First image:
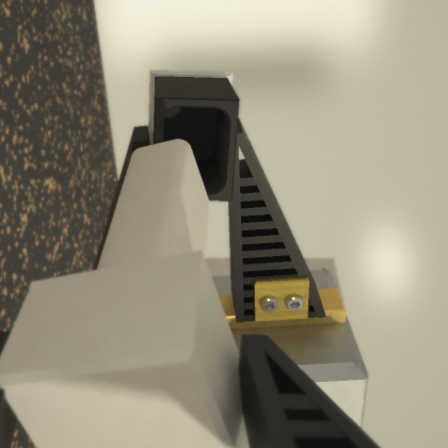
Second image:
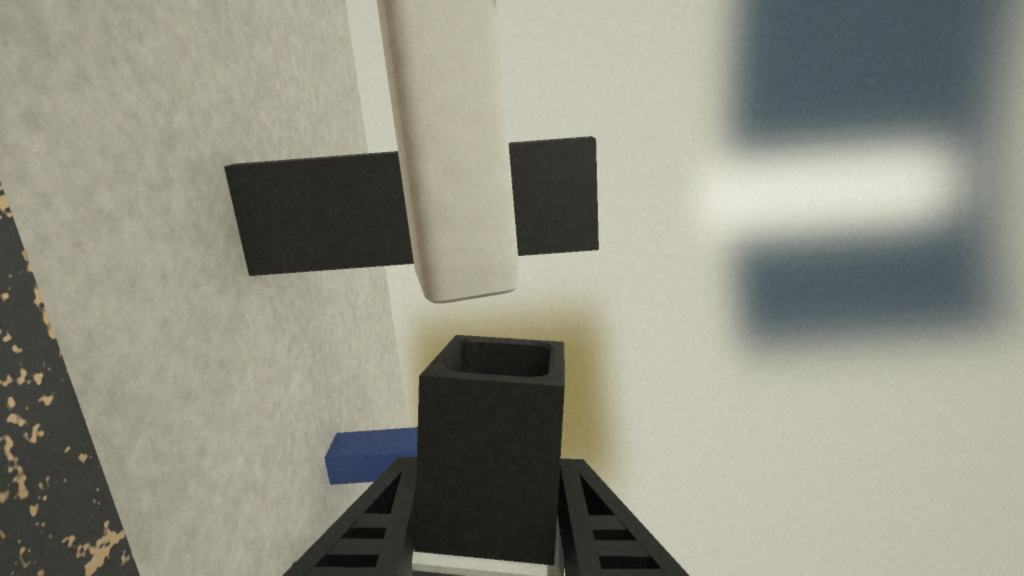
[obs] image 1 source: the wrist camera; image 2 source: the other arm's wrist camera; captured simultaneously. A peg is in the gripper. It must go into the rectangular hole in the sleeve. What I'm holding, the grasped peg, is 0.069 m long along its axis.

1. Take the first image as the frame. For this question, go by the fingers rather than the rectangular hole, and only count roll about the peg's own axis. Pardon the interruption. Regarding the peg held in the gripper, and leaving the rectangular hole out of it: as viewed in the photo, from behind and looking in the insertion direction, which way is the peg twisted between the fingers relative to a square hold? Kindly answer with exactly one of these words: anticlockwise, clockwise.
anticlockwise
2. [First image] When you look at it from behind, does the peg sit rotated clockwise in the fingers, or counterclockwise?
counterclockwise
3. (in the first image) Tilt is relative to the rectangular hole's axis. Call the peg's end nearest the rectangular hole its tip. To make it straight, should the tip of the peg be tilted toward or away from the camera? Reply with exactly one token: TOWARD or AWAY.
AWAY
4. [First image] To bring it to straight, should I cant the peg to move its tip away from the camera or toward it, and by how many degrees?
Tip away from the camera, 10°
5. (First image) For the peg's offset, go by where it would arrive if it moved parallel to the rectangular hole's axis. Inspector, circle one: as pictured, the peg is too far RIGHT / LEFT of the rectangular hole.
Left
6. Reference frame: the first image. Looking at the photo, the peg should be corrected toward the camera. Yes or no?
Yes
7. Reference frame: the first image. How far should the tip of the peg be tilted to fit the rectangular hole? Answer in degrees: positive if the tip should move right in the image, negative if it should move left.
-8°
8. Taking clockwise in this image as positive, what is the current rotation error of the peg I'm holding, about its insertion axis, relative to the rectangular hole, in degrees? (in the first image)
-19°
